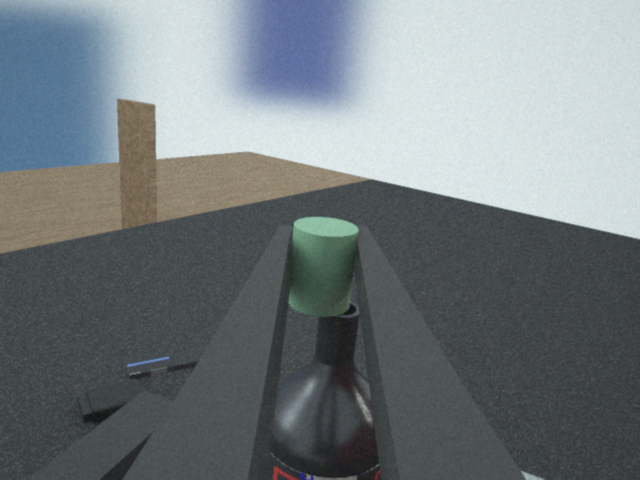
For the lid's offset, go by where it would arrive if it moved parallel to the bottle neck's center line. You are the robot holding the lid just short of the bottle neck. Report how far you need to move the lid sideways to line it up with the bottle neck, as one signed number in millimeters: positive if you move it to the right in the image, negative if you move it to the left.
+5 mm
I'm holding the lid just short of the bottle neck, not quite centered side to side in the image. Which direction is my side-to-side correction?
Rightward.
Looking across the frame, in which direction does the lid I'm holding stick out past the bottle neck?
To the left.
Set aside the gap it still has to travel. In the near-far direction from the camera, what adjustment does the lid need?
Move it farther from the camera.
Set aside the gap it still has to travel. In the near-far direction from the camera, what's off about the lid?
It's too near the camera.
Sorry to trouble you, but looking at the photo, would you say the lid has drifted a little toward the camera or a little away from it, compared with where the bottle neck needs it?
toward
